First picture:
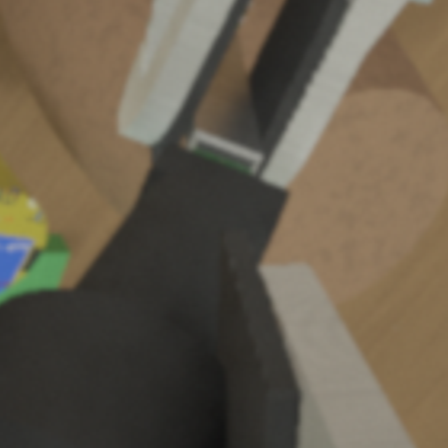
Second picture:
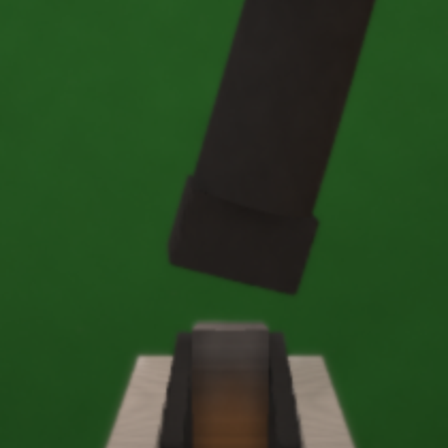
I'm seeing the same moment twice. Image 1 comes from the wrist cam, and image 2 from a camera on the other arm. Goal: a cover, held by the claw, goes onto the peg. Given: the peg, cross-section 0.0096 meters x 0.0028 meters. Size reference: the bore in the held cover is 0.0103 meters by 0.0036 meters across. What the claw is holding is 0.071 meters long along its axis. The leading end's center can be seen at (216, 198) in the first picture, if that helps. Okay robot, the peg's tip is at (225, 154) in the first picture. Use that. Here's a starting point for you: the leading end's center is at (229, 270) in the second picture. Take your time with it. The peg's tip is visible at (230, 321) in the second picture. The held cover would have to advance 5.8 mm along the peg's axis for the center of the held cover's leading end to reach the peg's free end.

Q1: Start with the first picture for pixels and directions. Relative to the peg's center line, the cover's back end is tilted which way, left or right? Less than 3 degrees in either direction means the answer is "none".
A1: Left
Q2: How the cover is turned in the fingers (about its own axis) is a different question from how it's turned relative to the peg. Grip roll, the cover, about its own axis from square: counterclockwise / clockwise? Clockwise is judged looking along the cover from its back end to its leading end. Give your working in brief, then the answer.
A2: Across its leading end, its midline runs from (156, 172) to (277, 223)
Square in the fingers, that would run from (152, 192) to (282, 203)
So it's rolled about 20° clockwise
Answer: Clockwise
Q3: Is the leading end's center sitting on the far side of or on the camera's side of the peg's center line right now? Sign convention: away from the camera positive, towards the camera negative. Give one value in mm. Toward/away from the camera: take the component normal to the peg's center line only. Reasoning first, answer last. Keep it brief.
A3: The first picture: leading end at (216, 198), peg at (225, 154)
The second picture: leading end at (229, 270), peg at (230, 321)
Let g be the gap along the axis, d the offset away from the first picture's camera, and s the offset to the right in the first picture
s ≈ -1.7 mm
In the first picture it looks 5.3 mm out along the axis: 0.46 g + 0.89 d + 0.01 s = 5.3
In the second picture it looks 6.6 mm out along the axis: 0.95 g + 0.26 d - 0.16 s = 6.6
Solving: g = 5.9 mm, d = 2.9 mm
Answer: 2.9
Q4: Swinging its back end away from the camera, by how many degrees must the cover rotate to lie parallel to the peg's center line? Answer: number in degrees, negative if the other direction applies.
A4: 9
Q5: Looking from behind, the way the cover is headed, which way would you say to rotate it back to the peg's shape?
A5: Clockwise.
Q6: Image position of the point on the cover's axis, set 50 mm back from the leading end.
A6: (104, 391)
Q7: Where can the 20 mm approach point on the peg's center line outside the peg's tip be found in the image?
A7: (235, 233)
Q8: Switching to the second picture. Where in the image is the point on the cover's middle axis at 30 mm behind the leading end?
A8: (297, 45)
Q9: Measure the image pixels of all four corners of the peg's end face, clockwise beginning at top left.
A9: (197, 319), (262, 319), (263, 323), (197, 323)
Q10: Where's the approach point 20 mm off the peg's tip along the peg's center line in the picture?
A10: (230, 165)
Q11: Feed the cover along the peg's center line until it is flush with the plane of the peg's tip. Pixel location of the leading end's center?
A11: (229, 313)
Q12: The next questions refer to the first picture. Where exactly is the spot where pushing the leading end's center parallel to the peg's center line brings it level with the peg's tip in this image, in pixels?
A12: (214, 176)
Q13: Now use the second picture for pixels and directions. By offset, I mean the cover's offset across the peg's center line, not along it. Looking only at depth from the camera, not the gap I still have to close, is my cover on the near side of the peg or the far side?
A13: It's on the far side.
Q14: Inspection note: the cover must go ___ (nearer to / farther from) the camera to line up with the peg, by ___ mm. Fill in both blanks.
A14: Nearer to, 3.4 mm
